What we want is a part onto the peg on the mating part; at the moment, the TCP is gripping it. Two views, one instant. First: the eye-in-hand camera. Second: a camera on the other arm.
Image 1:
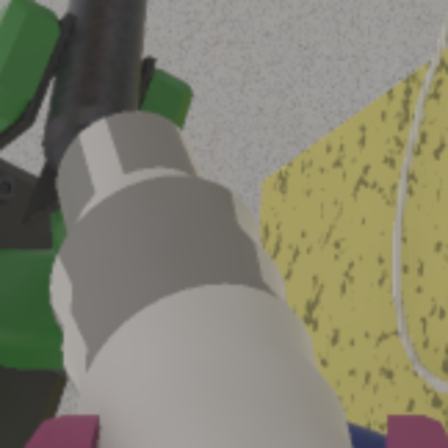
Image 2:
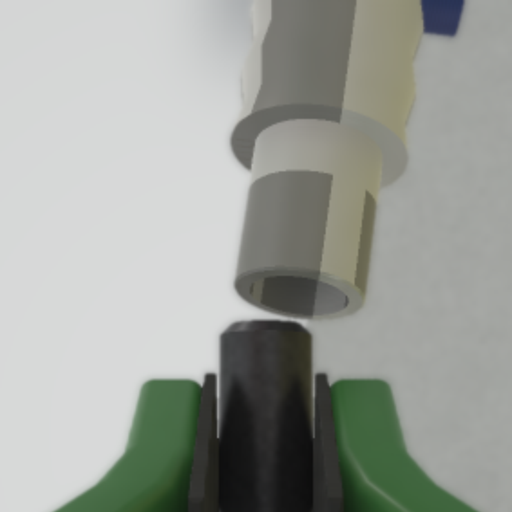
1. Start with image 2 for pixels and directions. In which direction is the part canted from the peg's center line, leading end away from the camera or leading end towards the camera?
Towards
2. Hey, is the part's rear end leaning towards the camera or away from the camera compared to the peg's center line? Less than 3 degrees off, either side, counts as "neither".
Away
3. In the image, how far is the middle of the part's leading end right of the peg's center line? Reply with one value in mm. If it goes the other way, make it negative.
+3.9
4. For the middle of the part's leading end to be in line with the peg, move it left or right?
Left
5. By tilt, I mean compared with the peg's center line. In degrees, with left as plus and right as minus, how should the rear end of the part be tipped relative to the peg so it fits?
+7.6°
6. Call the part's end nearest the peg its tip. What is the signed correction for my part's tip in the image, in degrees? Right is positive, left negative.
7.6°
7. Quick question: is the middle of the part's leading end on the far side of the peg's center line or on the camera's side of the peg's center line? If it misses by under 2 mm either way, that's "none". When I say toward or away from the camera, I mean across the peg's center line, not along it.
Far side
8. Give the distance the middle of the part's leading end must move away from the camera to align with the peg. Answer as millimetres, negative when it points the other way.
-2.6
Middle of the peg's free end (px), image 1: [87, 152]
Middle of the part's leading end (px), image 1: [125, 171]
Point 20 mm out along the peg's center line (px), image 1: [71, 275]
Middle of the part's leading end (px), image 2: [298, 296]
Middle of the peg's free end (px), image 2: [265, 323]
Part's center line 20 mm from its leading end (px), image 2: [319, 148]
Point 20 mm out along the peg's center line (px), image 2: [265, 154]
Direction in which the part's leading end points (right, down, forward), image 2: [-0.14, 0.96, -0.25]
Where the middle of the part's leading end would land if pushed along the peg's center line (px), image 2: [298, 326]
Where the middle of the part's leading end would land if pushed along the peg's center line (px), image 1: [127, 152]
